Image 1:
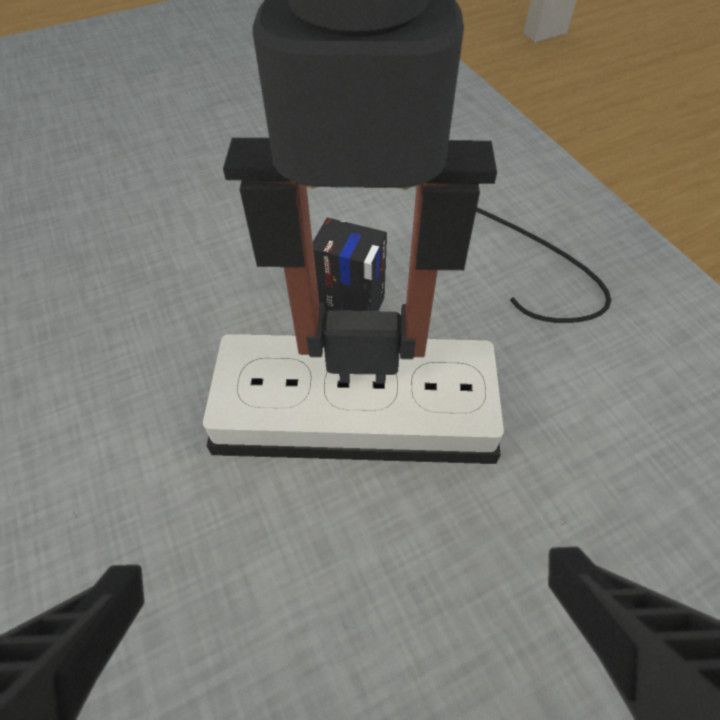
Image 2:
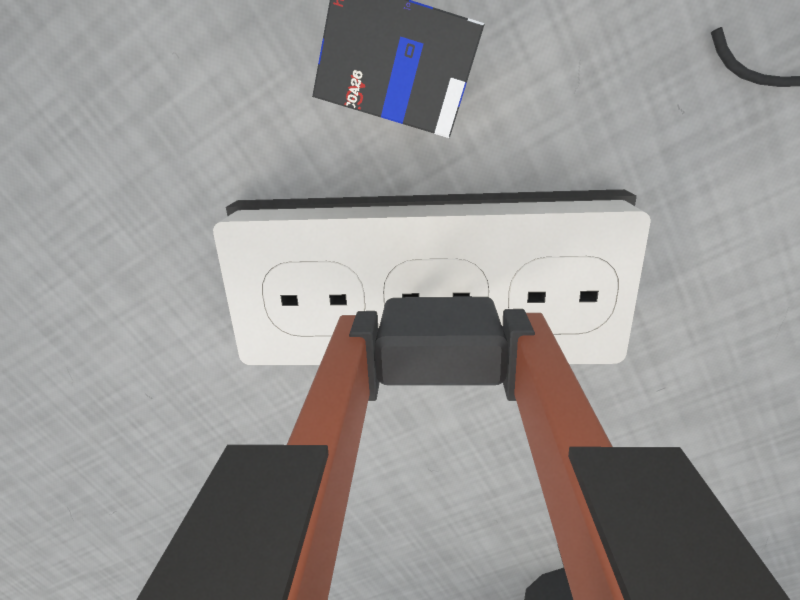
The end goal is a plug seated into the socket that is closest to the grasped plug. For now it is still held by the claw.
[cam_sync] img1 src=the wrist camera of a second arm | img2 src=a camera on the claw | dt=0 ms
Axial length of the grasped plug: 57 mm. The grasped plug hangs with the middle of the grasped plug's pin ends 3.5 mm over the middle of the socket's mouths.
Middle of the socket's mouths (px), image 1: (361, 384)
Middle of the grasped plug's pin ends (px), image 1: (362, 380)
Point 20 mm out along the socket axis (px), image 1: (360, 367)
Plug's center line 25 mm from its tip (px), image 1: (362, 356)
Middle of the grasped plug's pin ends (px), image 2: (438, 300)
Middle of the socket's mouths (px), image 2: (435, 298)
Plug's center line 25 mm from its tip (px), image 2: (439, 324)
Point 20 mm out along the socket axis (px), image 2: (436, 319)
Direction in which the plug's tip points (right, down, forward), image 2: [0.06, -0.36, 0.93]
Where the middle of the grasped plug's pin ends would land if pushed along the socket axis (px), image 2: (438, 297)
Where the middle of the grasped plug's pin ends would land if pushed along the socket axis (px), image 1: (362, 383)

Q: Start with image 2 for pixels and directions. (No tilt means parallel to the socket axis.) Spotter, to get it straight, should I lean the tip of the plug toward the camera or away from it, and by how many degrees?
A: Toward the camera, 3°

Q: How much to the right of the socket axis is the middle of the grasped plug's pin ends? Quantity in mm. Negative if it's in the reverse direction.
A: 1.1

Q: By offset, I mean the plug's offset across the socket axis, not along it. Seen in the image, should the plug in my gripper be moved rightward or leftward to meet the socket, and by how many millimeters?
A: Leftward, 1.1 mm

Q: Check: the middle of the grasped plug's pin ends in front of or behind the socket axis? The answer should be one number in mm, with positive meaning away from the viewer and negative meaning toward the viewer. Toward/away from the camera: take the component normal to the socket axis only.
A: -0.6

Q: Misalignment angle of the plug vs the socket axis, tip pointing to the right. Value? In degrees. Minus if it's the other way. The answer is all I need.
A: 0

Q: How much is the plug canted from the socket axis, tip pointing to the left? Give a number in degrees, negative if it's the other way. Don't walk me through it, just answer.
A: 0
